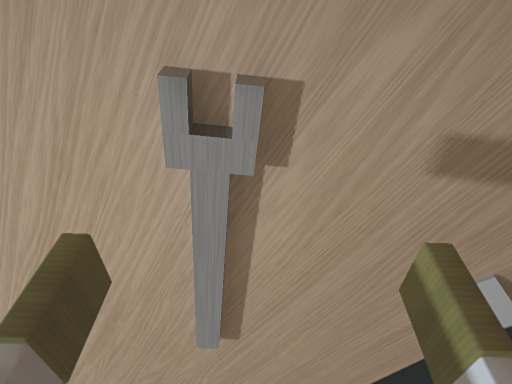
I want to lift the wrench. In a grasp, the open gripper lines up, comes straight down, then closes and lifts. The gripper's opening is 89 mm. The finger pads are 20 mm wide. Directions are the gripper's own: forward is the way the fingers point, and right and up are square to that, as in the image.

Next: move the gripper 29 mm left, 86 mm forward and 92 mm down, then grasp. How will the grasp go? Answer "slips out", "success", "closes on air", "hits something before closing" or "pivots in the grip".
success
